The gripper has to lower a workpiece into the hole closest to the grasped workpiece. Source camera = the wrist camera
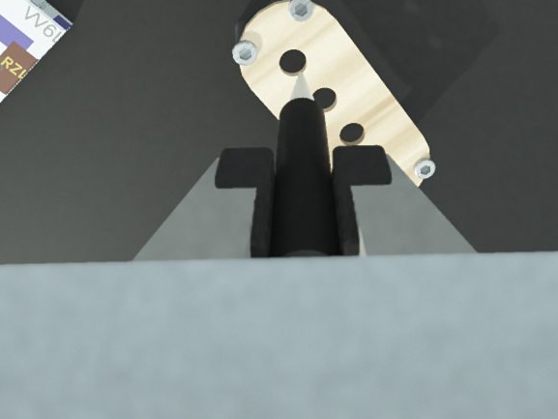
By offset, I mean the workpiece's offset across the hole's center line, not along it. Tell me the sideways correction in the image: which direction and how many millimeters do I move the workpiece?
Left, 0.9 mm
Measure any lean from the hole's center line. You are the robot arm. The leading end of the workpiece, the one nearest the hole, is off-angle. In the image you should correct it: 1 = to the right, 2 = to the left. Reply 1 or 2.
2
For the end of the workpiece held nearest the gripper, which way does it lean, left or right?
left
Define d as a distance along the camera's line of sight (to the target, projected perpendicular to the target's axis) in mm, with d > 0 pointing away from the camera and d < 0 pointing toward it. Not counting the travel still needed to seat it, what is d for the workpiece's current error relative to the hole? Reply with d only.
-2.6
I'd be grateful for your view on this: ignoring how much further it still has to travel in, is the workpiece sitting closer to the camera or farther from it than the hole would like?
closer
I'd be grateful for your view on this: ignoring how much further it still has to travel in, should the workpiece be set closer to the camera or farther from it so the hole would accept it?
farther
